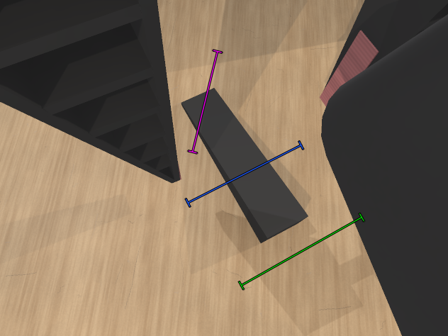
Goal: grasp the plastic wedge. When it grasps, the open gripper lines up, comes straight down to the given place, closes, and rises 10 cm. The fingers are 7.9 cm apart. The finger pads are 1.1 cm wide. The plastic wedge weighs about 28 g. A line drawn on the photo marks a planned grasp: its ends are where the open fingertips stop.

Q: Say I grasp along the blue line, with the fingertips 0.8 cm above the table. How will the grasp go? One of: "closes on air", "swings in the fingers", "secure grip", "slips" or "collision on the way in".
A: secure grip
